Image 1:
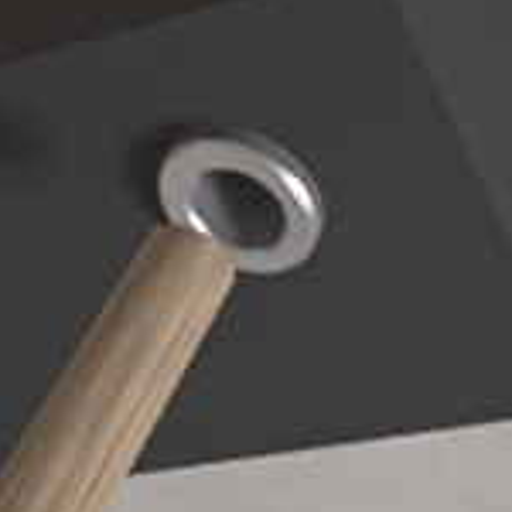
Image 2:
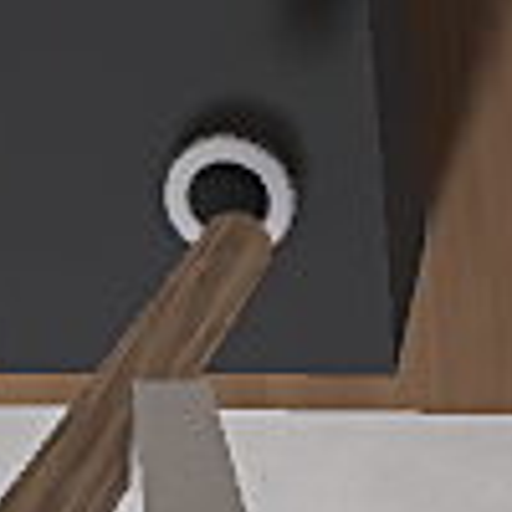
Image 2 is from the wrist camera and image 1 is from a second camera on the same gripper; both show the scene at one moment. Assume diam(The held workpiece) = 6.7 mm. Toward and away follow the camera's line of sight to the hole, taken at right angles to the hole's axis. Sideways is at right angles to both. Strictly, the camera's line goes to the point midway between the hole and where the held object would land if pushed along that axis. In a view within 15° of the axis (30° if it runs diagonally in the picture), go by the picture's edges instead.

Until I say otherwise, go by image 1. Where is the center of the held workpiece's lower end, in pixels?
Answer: [194, 253]
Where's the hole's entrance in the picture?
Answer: [236, 212]
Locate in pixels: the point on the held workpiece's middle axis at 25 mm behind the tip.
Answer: [46, 507]
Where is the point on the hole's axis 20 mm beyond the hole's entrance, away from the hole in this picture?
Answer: [155, 383]
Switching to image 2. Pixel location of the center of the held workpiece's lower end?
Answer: [238, 243]
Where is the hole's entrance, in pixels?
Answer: [227, 199]
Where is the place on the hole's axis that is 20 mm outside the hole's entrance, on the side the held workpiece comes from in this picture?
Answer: [186, 285]
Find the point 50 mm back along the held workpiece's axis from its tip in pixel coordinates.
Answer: [89, 461]
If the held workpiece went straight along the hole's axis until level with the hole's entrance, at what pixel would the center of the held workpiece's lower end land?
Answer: [254, 208]
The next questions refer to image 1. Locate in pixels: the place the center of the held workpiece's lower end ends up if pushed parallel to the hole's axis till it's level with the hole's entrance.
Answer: [229, 184]
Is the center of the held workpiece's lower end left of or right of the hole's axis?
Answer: left
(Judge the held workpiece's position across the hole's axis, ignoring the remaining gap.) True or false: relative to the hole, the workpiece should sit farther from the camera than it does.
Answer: True
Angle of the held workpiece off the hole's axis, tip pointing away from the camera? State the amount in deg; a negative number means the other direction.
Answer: -5
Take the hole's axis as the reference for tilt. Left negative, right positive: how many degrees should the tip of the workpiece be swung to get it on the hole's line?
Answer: -3°
